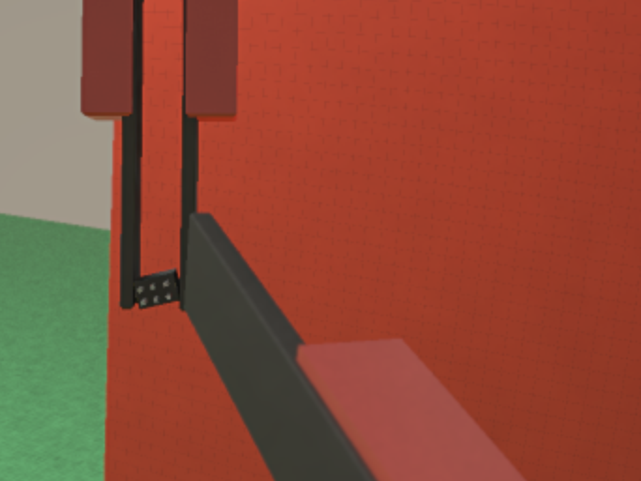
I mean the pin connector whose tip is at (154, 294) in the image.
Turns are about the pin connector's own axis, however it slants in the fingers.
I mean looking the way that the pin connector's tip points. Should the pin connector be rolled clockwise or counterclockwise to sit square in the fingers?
counterclockwise
